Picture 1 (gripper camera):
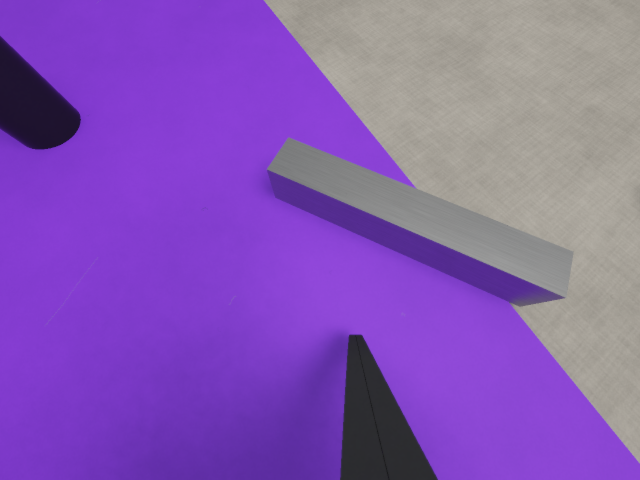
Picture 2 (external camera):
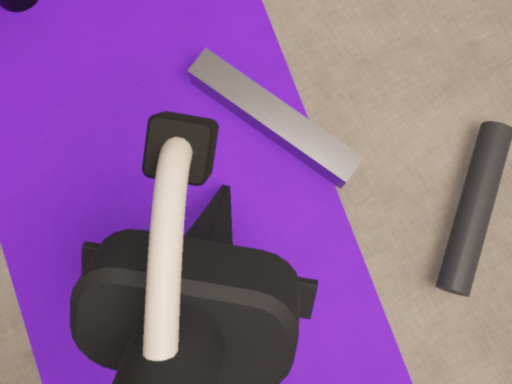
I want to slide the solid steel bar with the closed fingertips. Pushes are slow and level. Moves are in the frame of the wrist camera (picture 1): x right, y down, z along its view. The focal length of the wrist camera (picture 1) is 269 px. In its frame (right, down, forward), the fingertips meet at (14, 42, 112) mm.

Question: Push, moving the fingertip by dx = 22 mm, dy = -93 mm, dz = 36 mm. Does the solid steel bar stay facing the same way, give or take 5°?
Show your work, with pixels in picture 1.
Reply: The push goes from (354, 341) to (385, 148).
In picture 1, it goes mostly up.
The center of mass is at (402, 220). Projected to the push's height, it's at (399, 225).
The push's line passes left of the center of mass.
Pushing up, left of the center of mass, turns it clockwise.
Answer: No.
